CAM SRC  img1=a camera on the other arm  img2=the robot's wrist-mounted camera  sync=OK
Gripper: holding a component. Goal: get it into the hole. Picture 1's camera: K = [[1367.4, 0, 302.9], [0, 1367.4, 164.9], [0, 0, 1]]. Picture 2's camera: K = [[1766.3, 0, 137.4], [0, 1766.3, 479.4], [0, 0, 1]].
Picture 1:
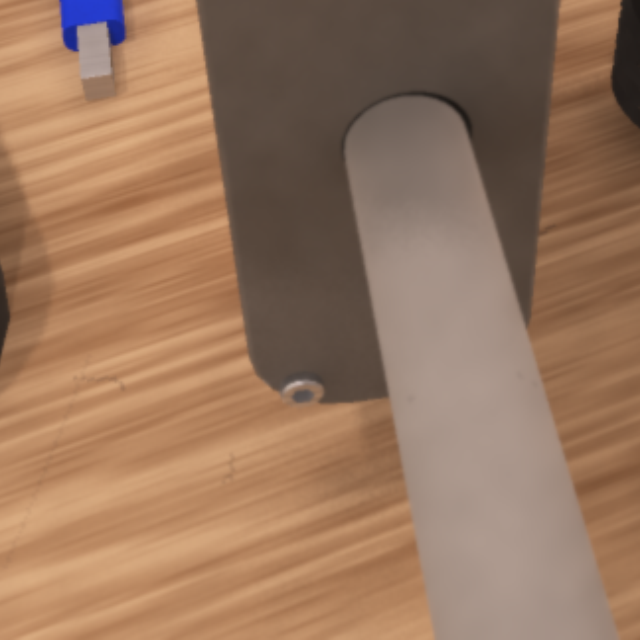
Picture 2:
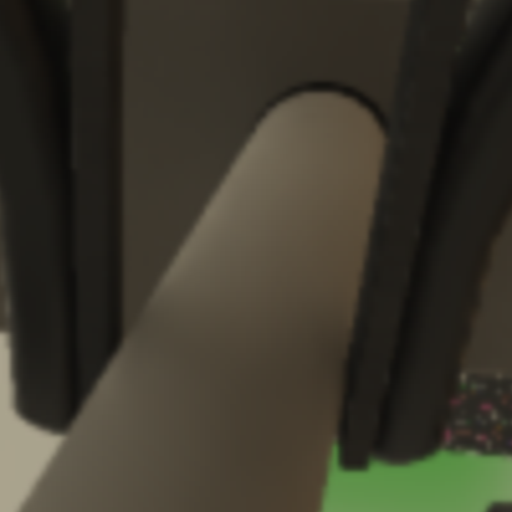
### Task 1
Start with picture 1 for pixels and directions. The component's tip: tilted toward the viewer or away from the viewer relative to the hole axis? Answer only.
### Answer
away
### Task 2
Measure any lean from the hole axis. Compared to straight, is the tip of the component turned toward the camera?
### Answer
No
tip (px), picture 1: (405, 145)
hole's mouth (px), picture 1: (407, 141)
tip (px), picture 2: (318, 161)
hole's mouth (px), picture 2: (321, 157)
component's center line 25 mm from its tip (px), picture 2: (292, 226)
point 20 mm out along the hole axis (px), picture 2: (326, 202)
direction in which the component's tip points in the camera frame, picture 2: [0.17, -0.35, 0.92]
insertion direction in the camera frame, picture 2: [0.08, -0.34, 0.94]
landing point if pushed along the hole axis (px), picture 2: (318, 160)
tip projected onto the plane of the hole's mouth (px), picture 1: (404, 140)
